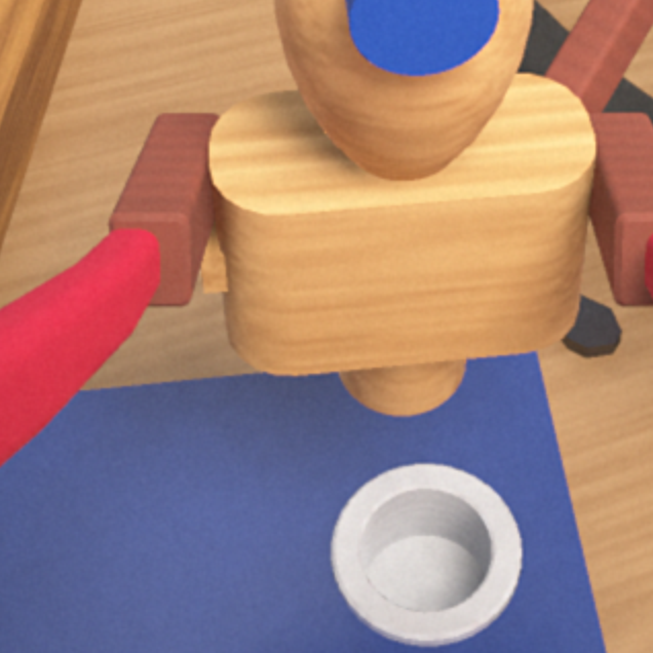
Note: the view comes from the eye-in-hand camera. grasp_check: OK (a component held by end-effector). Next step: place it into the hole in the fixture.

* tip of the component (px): [401, 364]
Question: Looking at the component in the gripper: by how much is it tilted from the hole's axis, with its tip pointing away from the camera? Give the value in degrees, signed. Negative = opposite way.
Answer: -1.0
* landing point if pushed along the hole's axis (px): [401, 516]
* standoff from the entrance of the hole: 25 mm
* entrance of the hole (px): [426, 545]
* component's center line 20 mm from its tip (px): [402, 216]
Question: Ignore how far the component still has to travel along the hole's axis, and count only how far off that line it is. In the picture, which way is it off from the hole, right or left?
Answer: left
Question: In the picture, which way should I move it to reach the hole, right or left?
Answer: right
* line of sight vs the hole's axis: 30.8°
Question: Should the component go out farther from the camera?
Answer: No
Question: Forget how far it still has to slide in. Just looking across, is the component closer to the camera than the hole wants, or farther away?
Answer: farther away
